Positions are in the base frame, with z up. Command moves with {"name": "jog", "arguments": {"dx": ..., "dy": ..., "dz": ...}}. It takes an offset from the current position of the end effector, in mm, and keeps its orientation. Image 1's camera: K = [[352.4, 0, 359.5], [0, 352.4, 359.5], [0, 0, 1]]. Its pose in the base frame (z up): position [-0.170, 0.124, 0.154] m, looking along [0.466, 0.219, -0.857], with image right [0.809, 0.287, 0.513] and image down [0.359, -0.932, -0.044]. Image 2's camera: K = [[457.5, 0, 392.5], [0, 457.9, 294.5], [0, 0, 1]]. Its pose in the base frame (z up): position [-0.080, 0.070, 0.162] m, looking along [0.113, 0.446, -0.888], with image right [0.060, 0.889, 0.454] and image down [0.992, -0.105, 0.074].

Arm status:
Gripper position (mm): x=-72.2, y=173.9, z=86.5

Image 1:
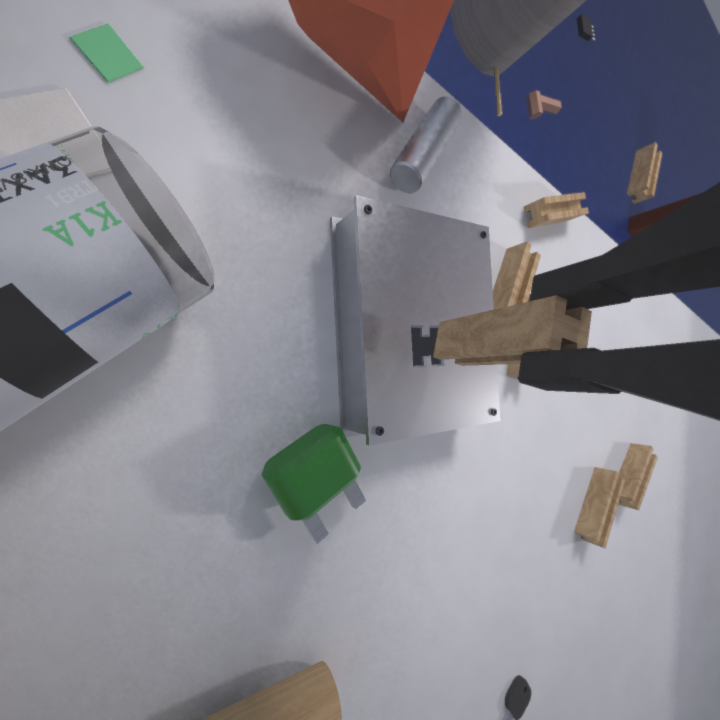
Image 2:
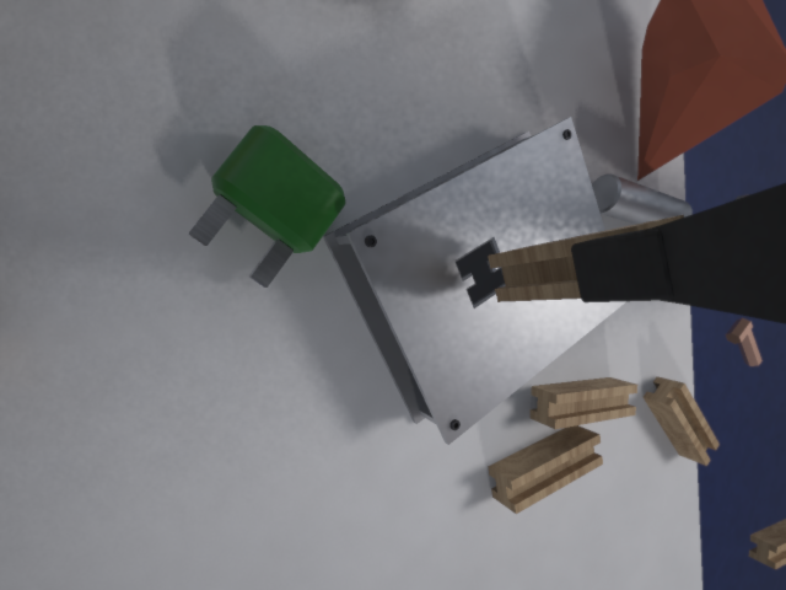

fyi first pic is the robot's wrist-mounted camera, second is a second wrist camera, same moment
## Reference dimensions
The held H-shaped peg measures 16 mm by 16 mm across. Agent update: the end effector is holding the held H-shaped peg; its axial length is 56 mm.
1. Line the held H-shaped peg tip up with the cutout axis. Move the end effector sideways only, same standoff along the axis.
{"name": "jog", "arguments": {"dx": 0.0, "dy": 0.3, "dz": 0.0}}
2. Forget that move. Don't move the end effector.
{"name": "jog", "arguments": {"dx": 0.0, "dy": 0.0, "dz": 0.0}}
